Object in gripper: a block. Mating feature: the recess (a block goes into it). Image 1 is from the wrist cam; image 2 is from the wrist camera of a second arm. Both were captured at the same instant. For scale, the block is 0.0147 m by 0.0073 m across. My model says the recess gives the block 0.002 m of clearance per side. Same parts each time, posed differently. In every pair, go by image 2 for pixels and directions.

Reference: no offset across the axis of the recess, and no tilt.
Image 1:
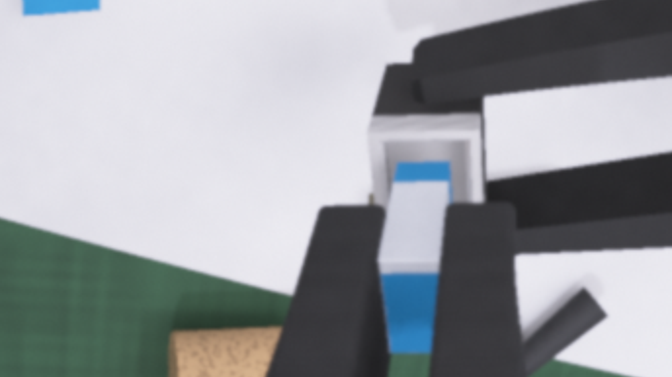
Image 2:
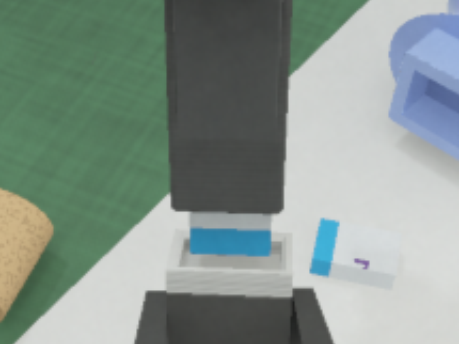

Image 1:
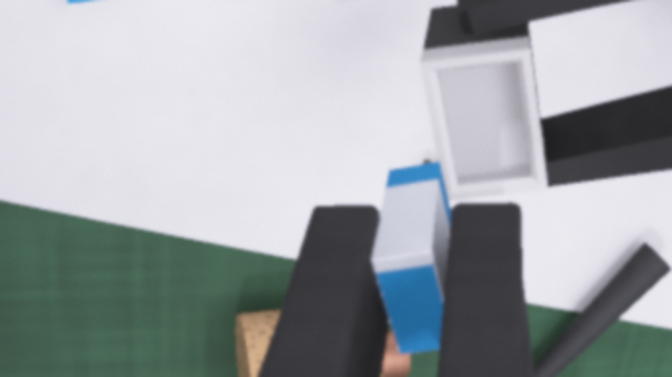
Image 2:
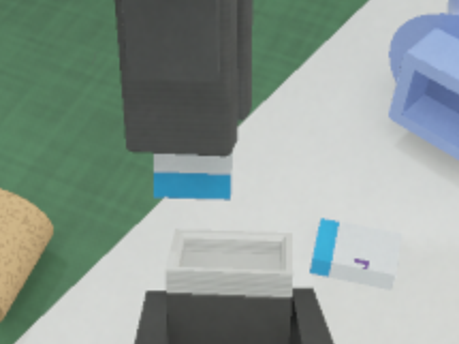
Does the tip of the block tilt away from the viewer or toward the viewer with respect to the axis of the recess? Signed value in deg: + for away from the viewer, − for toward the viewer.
1

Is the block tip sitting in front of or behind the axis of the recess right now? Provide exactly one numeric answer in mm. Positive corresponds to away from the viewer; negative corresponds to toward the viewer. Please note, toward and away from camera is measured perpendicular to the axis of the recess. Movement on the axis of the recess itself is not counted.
10

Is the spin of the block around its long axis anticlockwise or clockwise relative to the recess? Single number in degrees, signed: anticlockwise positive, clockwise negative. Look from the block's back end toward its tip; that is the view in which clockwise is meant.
2

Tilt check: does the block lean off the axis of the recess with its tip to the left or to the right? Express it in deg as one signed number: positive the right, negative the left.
-2

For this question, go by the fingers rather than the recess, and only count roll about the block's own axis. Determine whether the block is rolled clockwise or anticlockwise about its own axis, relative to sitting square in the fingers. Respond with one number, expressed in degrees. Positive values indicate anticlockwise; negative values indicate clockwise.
8

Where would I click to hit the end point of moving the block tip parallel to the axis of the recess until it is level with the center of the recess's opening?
[193, 224]

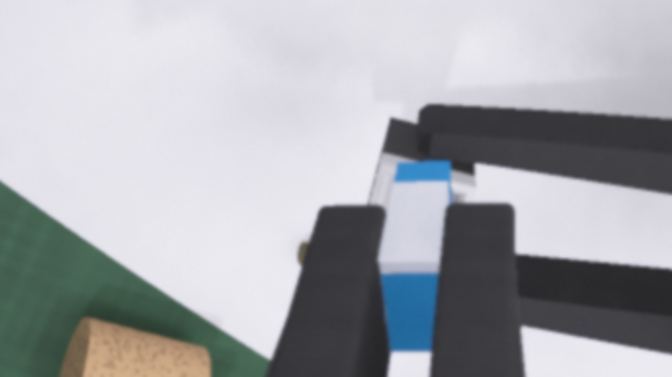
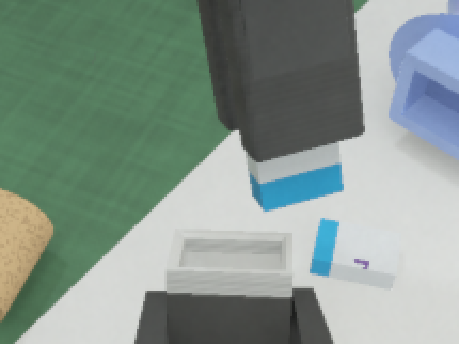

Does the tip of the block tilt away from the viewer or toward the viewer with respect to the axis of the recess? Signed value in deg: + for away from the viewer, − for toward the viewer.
0

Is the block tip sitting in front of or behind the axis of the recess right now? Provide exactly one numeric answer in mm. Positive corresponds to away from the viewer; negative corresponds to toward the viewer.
0

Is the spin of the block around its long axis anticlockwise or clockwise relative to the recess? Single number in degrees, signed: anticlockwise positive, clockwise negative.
18

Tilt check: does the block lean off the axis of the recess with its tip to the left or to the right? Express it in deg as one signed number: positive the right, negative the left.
10

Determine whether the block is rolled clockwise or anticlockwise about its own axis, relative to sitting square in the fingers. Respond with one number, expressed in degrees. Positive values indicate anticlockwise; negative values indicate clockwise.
0

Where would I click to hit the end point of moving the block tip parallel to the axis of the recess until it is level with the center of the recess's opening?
[294, 252]

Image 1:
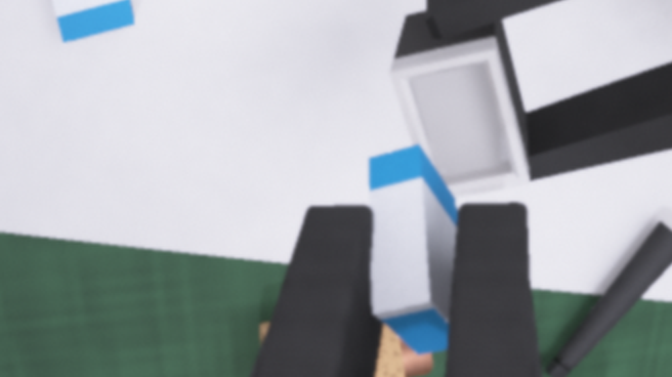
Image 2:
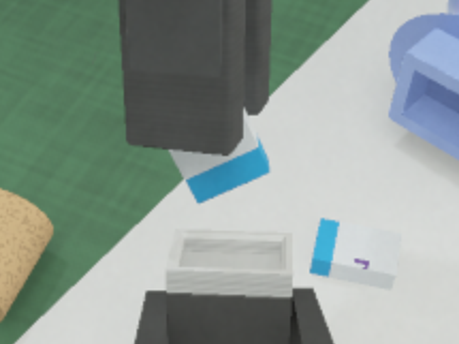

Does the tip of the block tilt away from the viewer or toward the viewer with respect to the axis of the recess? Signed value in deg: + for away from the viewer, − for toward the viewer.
-1

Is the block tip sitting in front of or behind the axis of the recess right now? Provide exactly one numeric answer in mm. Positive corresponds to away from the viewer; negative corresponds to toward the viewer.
6

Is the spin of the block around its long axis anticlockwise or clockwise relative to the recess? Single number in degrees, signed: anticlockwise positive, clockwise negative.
5

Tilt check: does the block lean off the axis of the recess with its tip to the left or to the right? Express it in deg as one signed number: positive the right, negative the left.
26

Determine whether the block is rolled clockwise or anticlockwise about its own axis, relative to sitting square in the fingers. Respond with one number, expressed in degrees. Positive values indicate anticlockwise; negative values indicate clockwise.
15

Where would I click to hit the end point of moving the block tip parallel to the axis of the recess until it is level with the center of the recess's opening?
[233, 234]

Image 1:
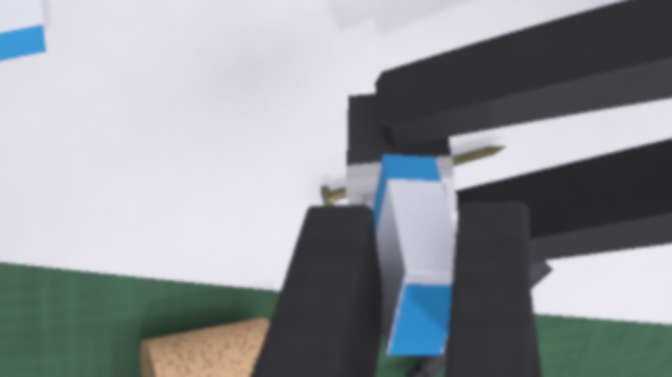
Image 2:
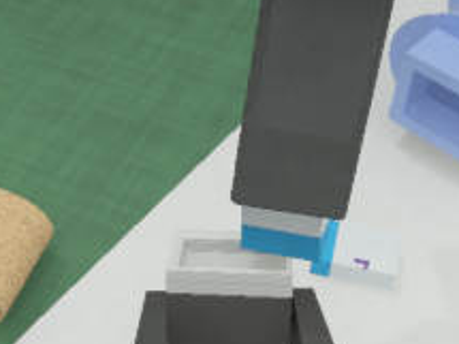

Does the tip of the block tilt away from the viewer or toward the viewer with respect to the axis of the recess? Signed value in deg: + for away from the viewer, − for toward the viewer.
5

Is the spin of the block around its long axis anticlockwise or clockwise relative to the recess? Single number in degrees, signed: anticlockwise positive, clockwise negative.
-15

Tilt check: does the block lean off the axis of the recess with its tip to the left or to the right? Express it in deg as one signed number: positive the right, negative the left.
0

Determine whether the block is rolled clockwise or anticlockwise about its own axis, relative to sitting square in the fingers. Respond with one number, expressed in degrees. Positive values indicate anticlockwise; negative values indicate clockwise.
-15

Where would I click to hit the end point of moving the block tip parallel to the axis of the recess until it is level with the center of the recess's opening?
[284, 252]

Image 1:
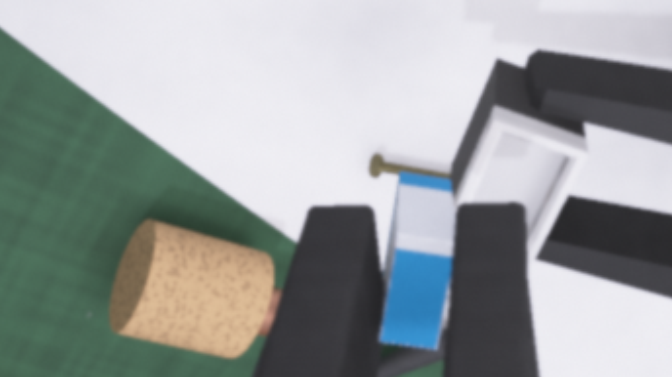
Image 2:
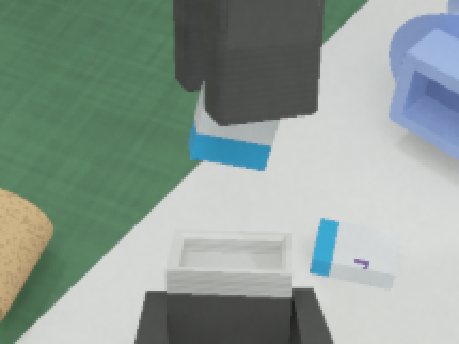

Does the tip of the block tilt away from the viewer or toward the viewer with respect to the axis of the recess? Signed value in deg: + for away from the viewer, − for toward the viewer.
2

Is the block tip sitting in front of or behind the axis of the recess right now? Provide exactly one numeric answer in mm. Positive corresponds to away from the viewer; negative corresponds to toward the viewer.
14

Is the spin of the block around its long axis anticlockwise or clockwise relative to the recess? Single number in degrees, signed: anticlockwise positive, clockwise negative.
9

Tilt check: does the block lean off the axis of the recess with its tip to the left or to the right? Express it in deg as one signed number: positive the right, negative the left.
-13

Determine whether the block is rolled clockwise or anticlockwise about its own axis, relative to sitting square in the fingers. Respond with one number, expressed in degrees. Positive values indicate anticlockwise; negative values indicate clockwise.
-13

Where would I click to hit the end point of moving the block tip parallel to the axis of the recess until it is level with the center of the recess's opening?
[225, 215]
